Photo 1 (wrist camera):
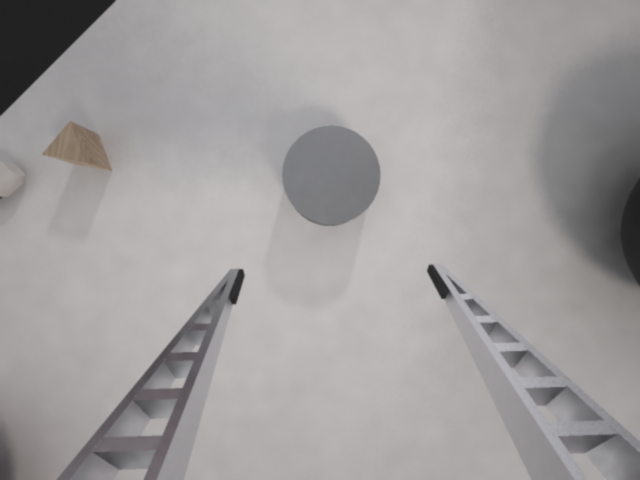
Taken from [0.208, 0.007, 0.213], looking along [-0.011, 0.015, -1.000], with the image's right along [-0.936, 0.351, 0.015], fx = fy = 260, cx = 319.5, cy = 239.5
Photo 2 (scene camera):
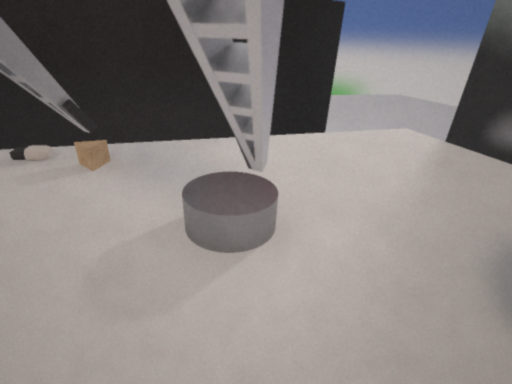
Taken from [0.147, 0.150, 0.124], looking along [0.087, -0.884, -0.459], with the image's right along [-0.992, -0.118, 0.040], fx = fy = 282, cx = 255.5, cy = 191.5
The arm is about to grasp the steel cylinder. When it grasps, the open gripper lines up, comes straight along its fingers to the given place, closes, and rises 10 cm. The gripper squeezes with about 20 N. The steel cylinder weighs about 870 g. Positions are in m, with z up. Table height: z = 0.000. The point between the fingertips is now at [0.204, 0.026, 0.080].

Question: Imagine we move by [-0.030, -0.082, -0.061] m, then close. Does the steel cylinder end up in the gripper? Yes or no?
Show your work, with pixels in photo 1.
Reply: Open fingertips: [266, 143] and [392, 141]
Their height above the table: 0.019 m
Way in: clear.
The fingers overlap it by 0.015 m from their tips.
They meet a corner or a slope.
That's too steep for friction to hold.
Answer: No

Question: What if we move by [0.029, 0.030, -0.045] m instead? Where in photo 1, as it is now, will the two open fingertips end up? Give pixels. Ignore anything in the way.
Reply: [238, 318] and [375, 314]

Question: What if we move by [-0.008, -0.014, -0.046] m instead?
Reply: [266, 240] and [402, 237]

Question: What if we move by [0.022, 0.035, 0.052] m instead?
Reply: [170, 423] and [469, 413]
